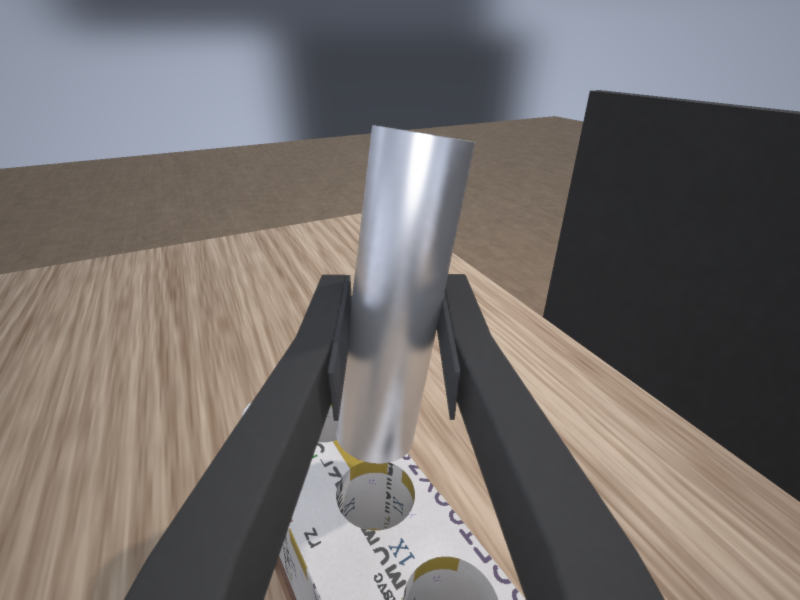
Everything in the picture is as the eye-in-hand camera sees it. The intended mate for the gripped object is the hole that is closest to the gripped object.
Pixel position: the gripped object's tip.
(375, 434)
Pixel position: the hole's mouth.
(375, 492)
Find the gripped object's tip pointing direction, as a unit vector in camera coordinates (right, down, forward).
[-0.15, 0.91, 0.38]
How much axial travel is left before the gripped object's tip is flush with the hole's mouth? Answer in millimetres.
18.1 mm
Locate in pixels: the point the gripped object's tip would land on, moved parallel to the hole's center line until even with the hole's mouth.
(373, 471)
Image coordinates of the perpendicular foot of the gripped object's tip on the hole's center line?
(377, 454)
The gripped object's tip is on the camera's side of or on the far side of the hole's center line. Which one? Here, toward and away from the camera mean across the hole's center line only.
Far side
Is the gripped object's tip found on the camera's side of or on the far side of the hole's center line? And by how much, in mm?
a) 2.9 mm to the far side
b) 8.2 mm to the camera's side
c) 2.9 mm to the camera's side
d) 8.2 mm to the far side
d
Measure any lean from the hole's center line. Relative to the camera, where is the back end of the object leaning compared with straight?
Away from the camera
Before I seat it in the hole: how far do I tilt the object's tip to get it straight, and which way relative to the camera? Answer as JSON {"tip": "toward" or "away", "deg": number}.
{"tip": "away", "deg": 6.6}
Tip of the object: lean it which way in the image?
Right
